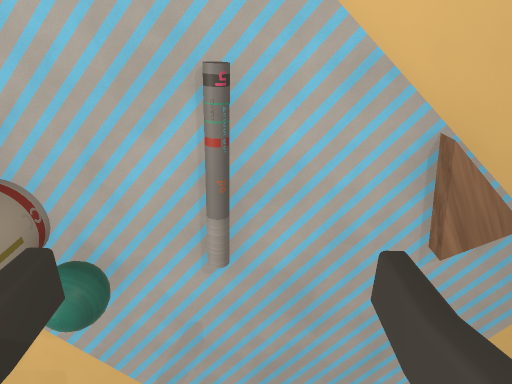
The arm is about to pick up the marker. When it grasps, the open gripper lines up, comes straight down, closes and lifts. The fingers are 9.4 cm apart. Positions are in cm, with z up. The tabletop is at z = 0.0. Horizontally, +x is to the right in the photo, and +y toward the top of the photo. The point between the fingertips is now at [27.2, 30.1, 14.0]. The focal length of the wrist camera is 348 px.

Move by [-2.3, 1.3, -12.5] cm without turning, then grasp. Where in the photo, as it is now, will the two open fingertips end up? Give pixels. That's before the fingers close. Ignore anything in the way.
[121, 131] and [275, 132]

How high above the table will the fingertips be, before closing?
1.5 cm

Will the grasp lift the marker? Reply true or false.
false
